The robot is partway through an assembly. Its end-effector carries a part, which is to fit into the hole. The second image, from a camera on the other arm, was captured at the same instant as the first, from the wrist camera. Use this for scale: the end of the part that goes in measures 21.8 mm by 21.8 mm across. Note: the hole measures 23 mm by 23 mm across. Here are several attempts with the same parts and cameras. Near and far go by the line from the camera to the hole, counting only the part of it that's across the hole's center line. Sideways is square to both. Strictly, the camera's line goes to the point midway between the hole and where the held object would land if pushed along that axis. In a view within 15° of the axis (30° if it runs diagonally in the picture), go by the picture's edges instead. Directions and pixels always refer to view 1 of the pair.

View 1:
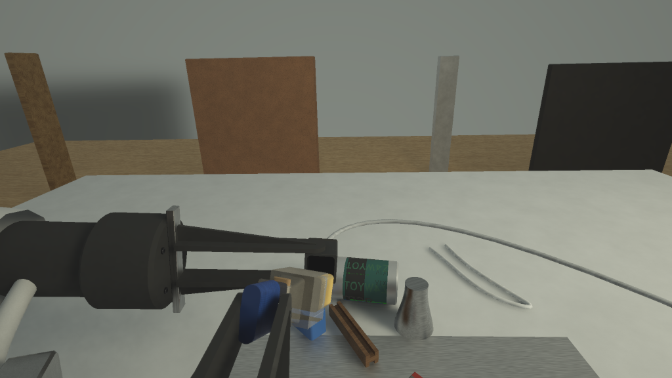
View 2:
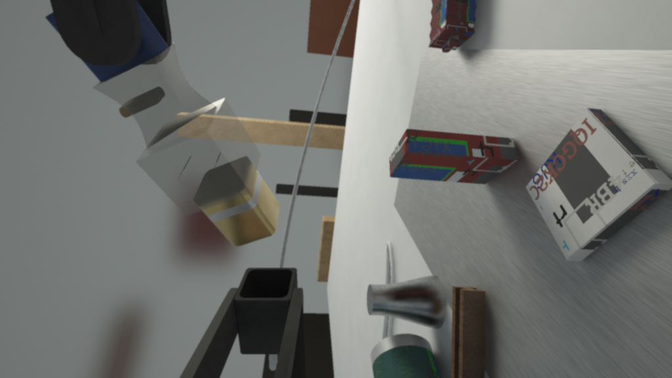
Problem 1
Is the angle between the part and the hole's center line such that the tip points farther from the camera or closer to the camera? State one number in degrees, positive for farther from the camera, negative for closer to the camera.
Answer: +22

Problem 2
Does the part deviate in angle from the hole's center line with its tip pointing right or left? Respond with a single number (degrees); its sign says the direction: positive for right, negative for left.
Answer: +18

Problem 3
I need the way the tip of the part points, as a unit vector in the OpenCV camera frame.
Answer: [0.27, 0.15, 0.95]

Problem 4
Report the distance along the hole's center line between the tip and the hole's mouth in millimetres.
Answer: 32.0 mm

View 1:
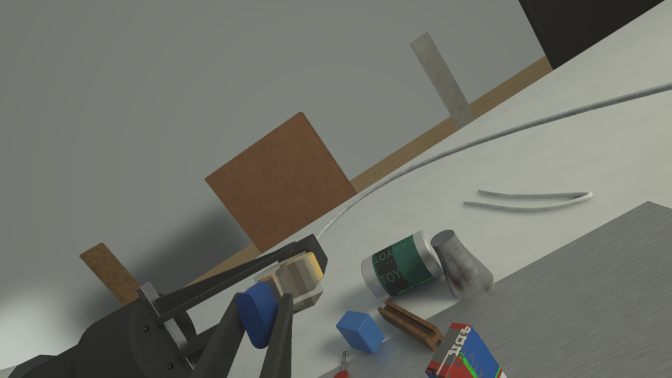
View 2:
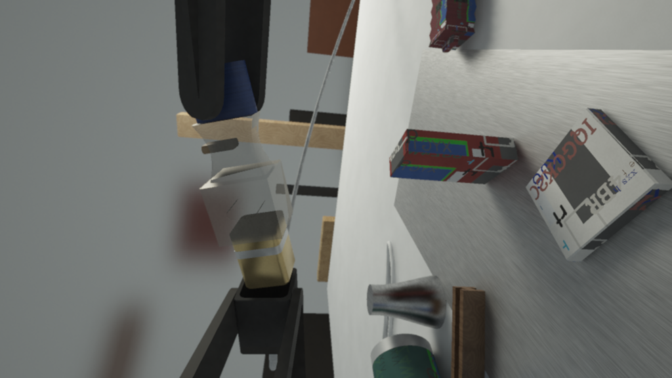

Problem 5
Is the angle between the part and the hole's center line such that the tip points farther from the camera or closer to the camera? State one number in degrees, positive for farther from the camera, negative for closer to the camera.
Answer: +6

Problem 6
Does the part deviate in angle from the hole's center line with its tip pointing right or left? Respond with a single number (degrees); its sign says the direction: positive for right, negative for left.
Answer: +8

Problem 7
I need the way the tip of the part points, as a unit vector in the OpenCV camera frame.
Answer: [0.15, 0.00, 0.99]

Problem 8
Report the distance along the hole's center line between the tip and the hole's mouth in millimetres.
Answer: 2.5 mm

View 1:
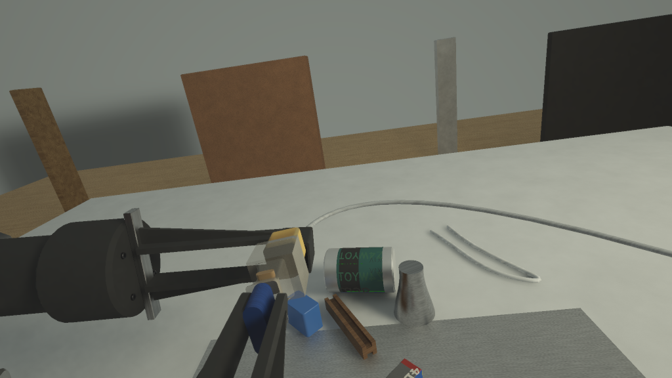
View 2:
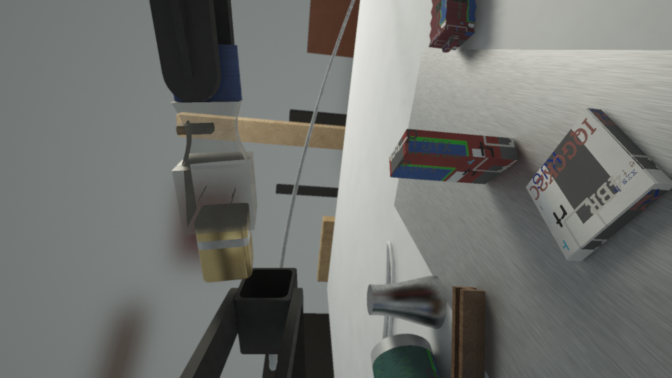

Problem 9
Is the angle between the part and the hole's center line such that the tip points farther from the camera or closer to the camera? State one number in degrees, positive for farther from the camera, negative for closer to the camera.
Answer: 0

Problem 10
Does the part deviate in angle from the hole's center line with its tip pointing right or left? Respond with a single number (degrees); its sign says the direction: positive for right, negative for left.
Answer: -1

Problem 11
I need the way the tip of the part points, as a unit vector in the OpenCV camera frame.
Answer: [0.00, -0.25, 0.97]

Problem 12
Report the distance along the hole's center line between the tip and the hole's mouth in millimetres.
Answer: 8.7 mm

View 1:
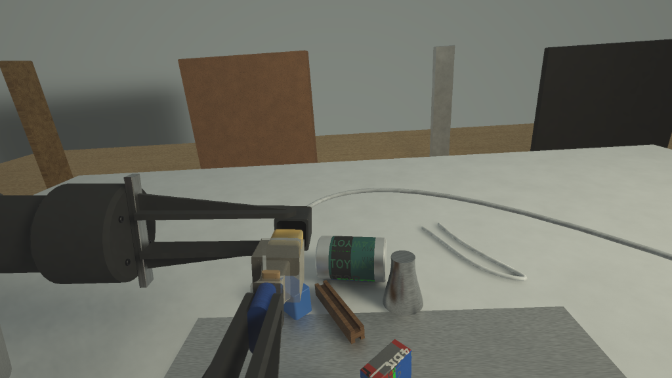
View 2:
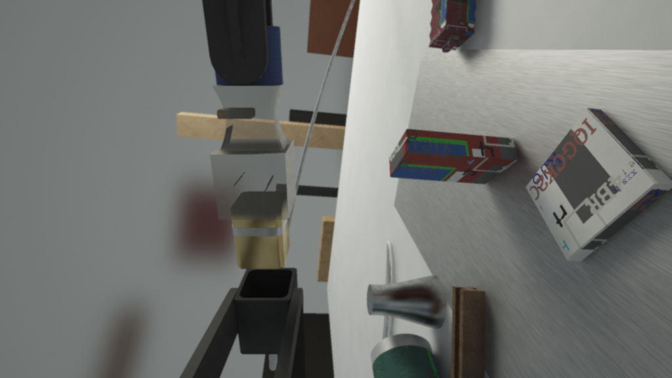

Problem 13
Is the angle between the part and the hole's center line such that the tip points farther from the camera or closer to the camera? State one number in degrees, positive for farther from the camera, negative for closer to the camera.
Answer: 0

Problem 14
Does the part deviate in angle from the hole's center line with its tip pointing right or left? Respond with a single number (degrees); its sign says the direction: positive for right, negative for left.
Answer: 0

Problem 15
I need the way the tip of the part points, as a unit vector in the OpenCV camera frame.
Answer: [0.00, -0.25, 0.97]

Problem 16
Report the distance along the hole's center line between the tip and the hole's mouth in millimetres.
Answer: 14.9 mm

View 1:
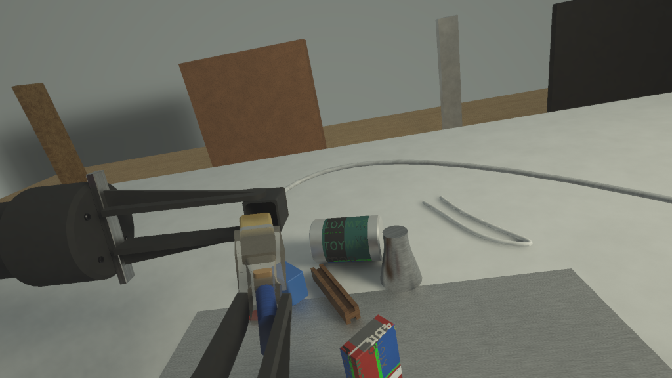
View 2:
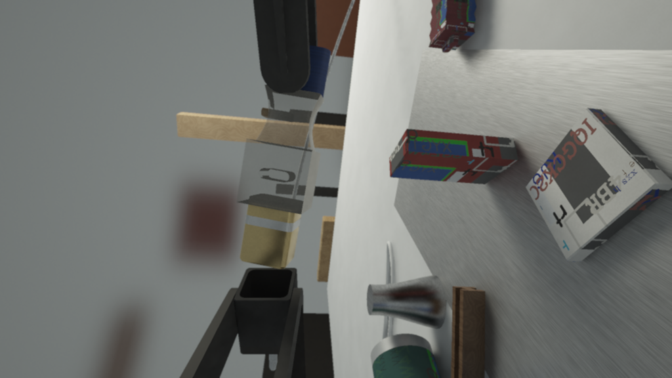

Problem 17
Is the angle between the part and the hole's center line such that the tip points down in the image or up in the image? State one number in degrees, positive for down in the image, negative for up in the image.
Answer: -8

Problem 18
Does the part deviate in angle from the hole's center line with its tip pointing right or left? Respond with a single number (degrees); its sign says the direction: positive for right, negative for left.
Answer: -18

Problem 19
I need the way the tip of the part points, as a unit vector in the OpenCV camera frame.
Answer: [-0.27, -0.41, 0.87]

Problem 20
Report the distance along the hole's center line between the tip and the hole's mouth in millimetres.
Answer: 14.4 mm

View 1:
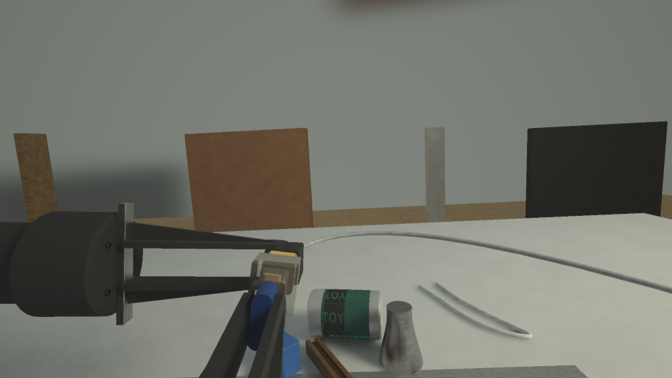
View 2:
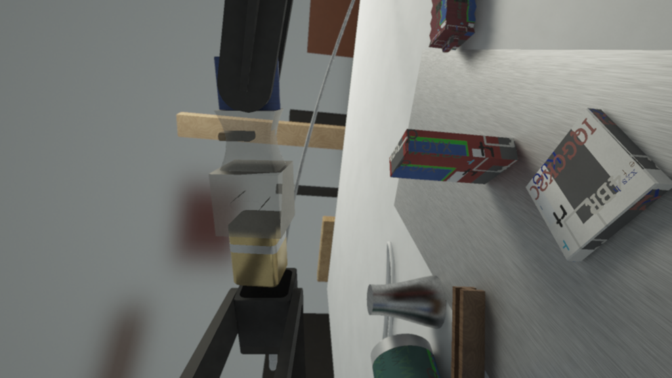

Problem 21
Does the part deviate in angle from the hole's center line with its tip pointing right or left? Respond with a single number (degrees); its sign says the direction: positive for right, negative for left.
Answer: -3

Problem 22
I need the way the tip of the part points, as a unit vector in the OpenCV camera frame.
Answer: [-0.06, -0.03, 1.00]

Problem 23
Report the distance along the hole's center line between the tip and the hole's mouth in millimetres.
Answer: 4.6 mm
